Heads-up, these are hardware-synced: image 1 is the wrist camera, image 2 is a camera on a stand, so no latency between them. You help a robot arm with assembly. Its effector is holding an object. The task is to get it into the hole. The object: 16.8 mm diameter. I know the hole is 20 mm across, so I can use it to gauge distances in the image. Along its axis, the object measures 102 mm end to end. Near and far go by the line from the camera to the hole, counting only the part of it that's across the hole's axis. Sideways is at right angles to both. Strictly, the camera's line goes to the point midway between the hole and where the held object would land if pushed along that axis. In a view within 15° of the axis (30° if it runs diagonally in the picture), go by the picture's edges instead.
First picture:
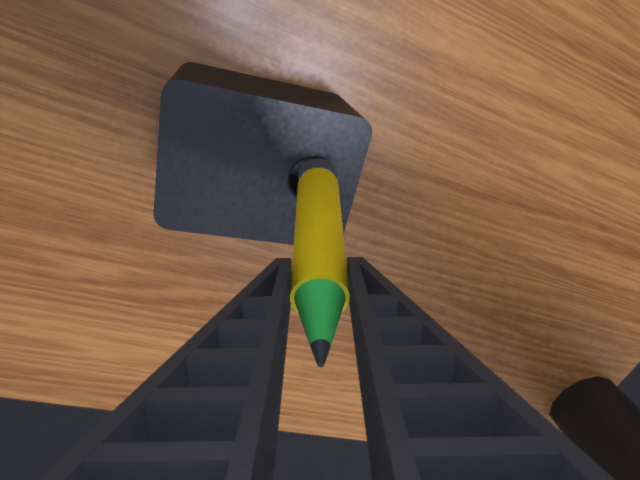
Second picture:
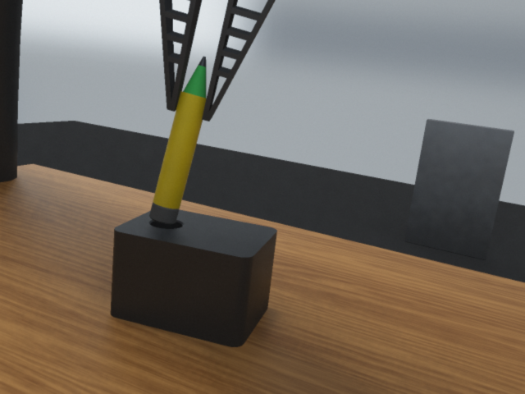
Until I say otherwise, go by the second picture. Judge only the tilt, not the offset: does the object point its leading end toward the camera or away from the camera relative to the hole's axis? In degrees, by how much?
2.9° toward
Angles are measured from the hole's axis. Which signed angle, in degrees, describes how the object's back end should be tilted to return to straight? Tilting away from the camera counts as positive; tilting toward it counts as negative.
-2.9°
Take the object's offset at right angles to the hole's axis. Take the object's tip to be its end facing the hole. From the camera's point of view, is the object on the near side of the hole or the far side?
The near side.
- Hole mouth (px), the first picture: (312, 180)
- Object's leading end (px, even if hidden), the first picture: (318, 175)
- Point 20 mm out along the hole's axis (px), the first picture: (319, 198)
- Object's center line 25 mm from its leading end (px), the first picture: (318, 203)
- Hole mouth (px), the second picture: (166, 223)
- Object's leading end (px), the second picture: (162, 220)
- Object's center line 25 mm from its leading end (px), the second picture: (172, 181)
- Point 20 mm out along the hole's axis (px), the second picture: (168, 192)
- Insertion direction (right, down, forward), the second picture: [-0.11, 0.97, 0.24]
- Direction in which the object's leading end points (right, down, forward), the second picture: [-0.27, 0.95, 0.15]
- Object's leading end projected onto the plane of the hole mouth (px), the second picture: (161, 224)
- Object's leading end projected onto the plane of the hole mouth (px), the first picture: (316, 173)
